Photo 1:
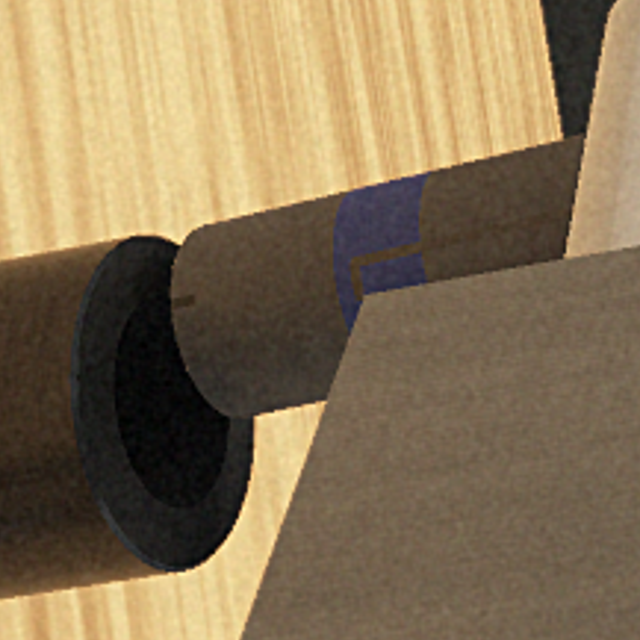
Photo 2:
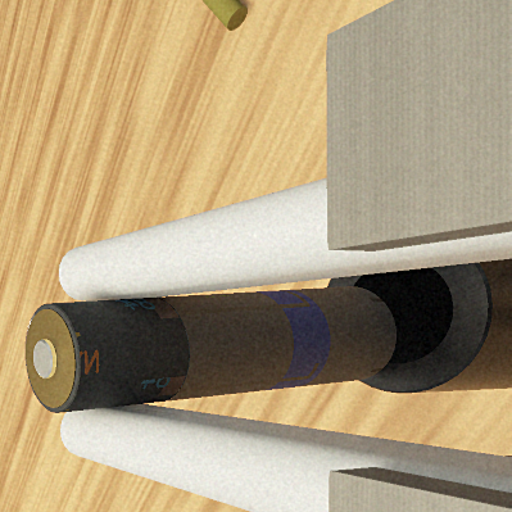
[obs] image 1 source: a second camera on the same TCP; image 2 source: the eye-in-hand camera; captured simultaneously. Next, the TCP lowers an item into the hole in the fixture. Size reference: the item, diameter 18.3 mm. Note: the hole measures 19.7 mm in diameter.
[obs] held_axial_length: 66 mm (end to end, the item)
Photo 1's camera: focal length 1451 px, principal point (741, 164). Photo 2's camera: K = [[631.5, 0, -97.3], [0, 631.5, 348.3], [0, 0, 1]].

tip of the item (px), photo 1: (223, 321)
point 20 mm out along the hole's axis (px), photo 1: (382, 364)
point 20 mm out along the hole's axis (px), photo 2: (311, 311)
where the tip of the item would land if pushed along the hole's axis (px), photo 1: (176, 329)
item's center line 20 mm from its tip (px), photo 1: (424, 275)
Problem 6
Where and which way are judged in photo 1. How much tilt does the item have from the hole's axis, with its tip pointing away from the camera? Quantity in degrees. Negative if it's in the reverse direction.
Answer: 1.7
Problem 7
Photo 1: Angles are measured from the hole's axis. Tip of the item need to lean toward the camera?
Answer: Yes
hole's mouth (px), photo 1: (175, 399)
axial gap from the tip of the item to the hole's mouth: 4.7 mm
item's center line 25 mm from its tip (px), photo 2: (244, 342)
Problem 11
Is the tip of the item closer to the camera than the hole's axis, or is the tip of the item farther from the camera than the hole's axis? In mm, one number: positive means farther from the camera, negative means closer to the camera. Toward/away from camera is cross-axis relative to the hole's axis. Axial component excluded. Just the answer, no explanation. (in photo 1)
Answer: 1.9
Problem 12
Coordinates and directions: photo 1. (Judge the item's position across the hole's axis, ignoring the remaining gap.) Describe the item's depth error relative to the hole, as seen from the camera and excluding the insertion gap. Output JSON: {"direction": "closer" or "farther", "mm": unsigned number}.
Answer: {"direction": "farther", "mm": 1.9}
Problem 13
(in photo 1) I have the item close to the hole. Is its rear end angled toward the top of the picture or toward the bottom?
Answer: Top
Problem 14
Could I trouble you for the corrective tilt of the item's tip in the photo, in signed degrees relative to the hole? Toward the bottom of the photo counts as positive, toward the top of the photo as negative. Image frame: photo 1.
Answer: -2.6°
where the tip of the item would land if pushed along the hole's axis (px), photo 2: (368, 333)
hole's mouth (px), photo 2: (395, 311)
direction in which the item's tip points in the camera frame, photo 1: [-0.96, 0.22, 0.15]
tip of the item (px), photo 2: (349, 333)
